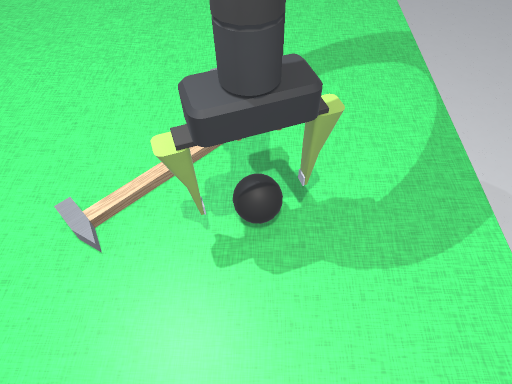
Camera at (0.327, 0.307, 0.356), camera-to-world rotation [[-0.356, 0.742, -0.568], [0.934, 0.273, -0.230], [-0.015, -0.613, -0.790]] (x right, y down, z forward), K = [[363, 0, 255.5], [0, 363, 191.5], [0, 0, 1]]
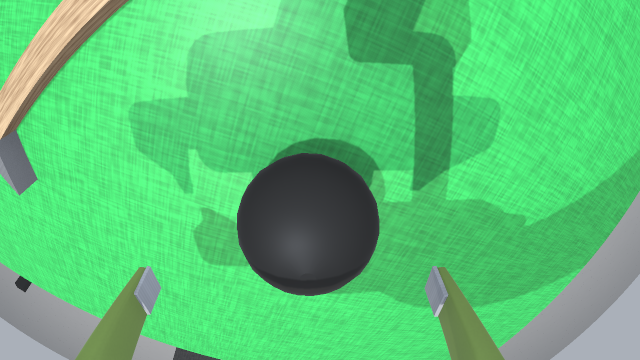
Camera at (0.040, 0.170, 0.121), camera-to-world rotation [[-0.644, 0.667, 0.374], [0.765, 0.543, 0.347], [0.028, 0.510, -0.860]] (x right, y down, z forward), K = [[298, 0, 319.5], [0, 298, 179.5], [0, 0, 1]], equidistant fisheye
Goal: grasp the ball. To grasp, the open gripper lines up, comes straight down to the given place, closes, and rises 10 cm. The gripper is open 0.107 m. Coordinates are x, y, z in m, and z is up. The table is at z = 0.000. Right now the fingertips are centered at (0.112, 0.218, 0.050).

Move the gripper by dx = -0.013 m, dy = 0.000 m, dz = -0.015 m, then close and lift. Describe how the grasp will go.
It's held firmly, and lifts cleanly.
